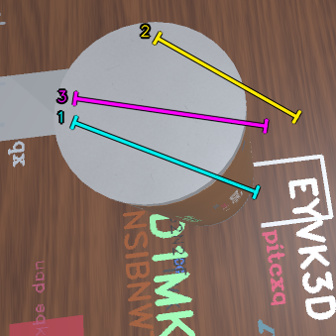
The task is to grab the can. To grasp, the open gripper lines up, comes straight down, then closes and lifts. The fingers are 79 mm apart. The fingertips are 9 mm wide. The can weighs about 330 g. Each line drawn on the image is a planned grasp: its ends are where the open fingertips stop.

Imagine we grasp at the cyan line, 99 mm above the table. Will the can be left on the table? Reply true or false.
false
